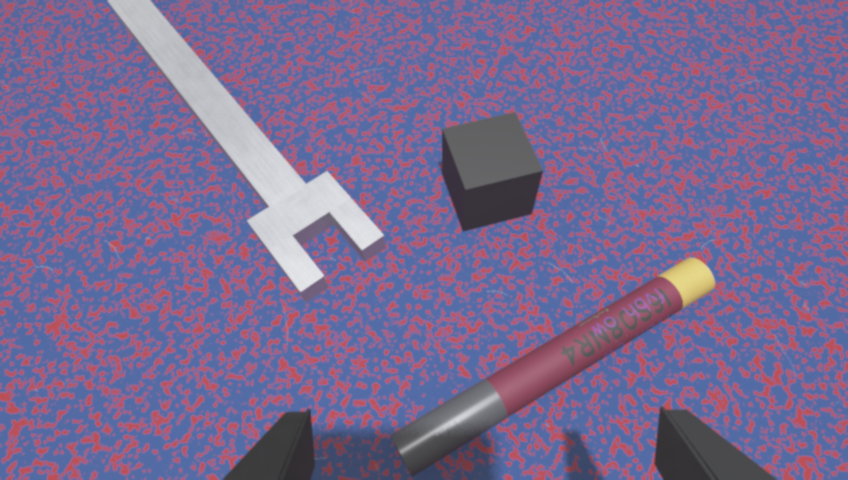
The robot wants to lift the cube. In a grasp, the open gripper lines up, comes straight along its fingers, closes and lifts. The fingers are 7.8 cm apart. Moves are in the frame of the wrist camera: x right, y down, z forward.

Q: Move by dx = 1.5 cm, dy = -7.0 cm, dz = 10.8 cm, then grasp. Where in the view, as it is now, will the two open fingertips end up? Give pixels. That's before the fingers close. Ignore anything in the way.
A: [399, 180] and [586, 177]

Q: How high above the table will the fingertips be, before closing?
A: 2.7 cm

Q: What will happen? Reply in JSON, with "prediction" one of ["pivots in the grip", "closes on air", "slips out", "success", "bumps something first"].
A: {"prediction": "success"}

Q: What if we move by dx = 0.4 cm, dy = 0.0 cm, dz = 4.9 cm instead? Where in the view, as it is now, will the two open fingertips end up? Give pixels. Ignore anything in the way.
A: [355, 383] and [604, 381]

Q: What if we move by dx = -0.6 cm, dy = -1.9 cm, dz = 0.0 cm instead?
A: [286, 353] and [629, 350]

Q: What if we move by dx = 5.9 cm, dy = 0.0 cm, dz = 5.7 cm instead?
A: [526, 376] and [766, 374]

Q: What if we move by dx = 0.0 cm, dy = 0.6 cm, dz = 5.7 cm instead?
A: [347, 395] and [584, 394]

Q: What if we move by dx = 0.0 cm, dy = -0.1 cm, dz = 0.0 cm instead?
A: [313, 434] and [656, 432]

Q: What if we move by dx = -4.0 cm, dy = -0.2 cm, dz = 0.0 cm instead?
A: [138, 429] and [479, 427]
